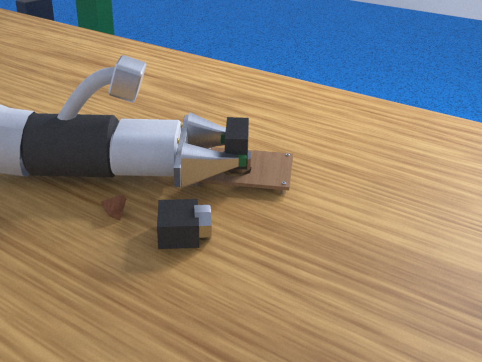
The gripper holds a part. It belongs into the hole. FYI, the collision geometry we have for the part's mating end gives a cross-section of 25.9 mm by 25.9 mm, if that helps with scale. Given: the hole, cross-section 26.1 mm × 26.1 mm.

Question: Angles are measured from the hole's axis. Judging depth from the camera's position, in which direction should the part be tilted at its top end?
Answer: Away from the camera's position

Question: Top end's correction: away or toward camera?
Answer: away

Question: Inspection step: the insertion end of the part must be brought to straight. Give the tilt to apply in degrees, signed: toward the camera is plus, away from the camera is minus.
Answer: 6°
